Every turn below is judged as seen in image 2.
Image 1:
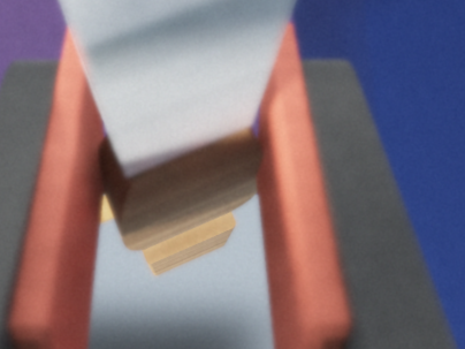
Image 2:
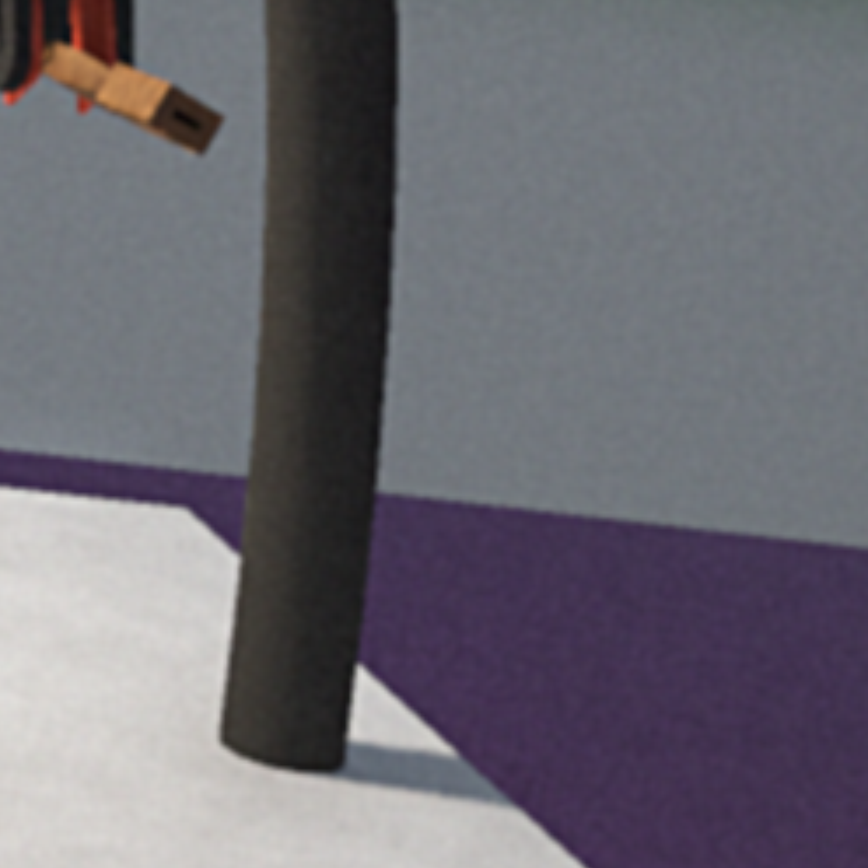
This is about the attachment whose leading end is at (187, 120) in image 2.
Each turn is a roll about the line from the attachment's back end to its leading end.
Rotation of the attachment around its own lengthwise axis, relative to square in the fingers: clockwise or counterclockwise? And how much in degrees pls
Clockwise, 22.7 degrees
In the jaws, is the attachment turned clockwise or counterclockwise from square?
Clockwise
